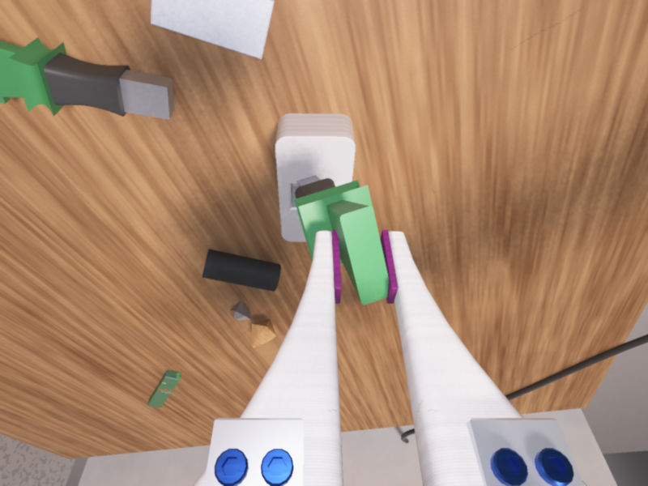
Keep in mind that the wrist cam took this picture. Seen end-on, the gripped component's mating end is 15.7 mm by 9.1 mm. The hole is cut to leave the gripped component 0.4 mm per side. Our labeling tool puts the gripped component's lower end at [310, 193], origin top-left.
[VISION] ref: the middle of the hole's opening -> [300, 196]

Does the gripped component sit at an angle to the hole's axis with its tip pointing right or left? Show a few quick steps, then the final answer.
Tip at [310, 193]
50 mm back along its center line: [336, 222]
If it were straight, that would be at [309, 278]
The difference has a component of 23.5 px right
At about 2.75 px/mm, that's 23.5 / 2.75 = 8.5 mm
Its tail end leans asin(8.5 / 50) = 10° that way, so its tip points left
Final answer: Left
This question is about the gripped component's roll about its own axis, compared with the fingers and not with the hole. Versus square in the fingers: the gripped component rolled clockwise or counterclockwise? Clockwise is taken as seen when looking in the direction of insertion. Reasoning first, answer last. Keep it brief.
Across its tip, its midline runs from [301, 196] to [318, 190]
Square in the fingers, that would run from [301, 193] to [319, 193]
So it's rolled about 16° counterclockwise
Final answer: Counterclockwise
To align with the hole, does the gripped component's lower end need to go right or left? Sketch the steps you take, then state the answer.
Tip at [310, 193], hole at [300, 196]
Gap along the axis ≈ 17.6 mm
Pushed straight in, it lands at [310, 171]
Its miss has a component of 9.7 px right
Scale that way ≈ 1.93 px/mm
Offset = 9.7 / 1.93 = 5.0 mm
Final answer: Left
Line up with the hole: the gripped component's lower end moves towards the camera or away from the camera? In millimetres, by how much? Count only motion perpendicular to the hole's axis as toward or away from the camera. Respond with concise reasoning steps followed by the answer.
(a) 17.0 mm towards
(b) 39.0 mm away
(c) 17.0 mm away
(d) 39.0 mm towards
Tip at [310, 193], hole at [300, 196]
Gap along the axis ≈ 17.6 mm
Pushed straight in, it lands at [310, 171]
Its miss has a component of 26.0 px towards the camera
Scale that way ≈ 1.53 px/mm
Offset = 26.0 / 1.53 = 17.0 mm
Final answer: c
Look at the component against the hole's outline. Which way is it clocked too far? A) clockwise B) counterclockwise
B
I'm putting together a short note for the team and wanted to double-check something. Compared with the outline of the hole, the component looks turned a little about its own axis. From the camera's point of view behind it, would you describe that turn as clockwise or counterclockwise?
Counterclockwise
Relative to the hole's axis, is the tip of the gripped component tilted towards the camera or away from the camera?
Away
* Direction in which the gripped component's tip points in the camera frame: [-0.19, -0.31, 0.93]
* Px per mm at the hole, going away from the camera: 1.4
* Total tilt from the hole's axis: 30 degrees
